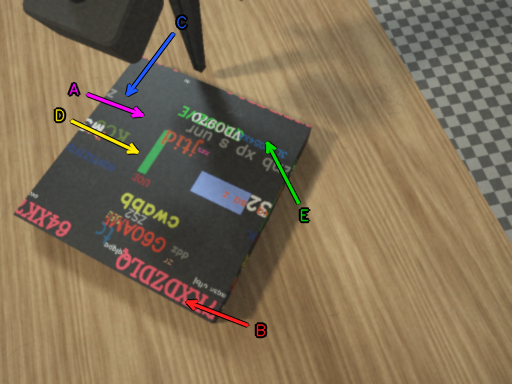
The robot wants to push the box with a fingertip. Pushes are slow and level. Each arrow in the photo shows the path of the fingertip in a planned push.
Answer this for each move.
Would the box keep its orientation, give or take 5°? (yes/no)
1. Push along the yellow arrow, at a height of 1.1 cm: yes
